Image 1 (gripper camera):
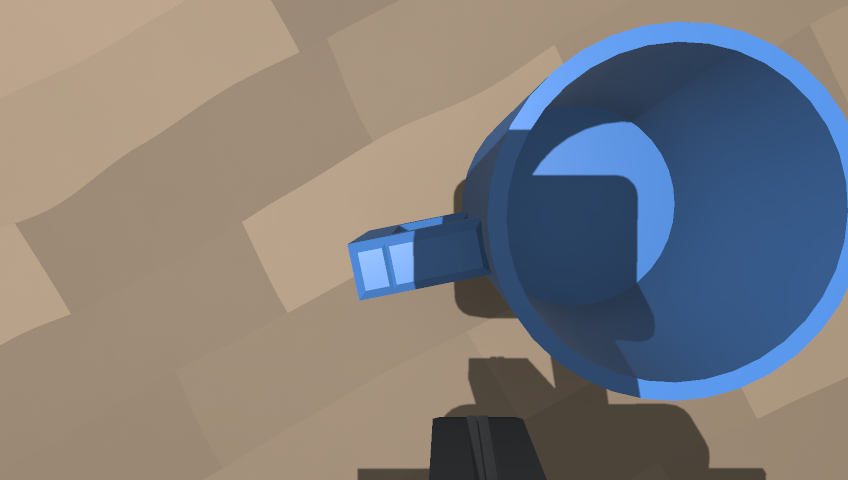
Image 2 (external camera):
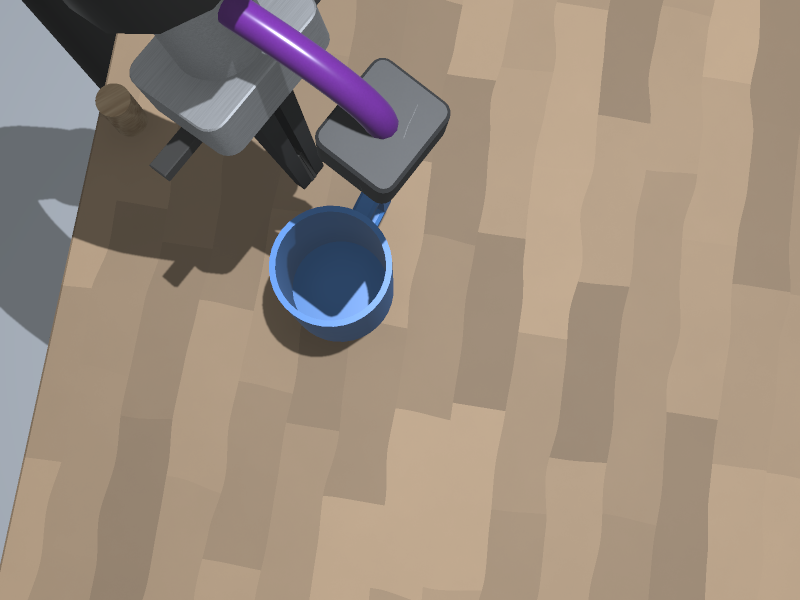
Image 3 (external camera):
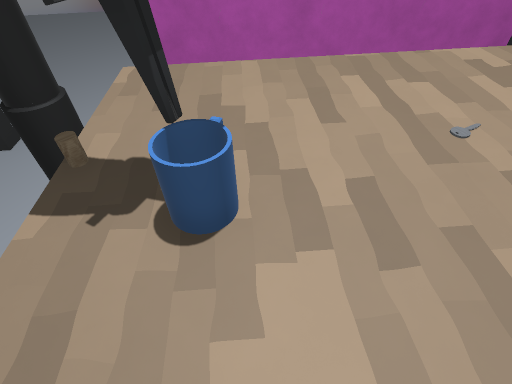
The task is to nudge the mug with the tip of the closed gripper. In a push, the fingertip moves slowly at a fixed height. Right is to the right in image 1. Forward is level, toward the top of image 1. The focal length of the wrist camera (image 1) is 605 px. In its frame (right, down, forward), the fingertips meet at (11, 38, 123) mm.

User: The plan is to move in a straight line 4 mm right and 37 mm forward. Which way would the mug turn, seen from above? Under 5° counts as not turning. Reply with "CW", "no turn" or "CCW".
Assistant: CW

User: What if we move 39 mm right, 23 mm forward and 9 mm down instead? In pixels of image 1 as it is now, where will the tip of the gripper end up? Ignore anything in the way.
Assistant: (653, 311)

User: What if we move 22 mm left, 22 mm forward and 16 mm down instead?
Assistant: (376, 306)

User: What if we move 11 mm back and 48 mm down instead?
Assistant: (462, 399)

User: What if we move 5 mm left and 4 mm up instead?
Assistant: (454, 435)
